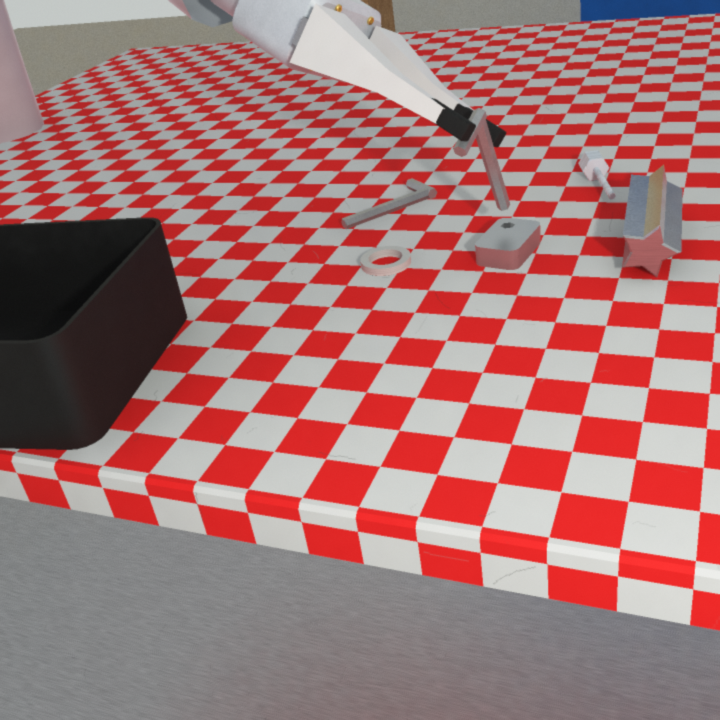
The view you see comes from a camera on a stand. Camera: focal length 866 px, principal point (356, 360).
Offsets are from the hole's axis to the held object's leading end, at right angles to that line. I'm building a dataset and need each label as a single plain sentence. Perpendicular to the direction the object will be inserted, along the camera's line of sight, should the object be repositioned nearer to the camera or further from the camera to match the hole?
It should be repositioned nearer to the camera.

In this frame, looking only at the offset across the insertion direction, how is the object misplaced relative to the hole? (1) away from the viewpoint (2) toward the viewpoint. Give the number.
1

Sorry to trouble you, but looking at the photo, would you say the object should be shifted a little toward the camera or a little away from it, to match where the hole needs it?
toward

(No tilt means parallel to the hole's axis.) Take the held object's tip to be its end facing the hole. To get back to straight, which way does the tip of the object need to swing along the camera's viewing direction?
Toward the camera

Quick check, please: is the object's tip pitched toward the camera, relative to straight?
No

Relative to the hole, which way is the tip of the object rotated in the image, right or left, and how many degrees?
Right, 9 degrees

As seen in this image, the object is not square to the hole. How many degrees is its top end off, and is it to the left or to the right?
9 degrees, to the left

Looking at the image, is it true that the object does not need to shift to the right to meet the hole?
No

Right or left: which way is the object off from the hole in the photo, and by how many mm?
Left, 1.7 mm
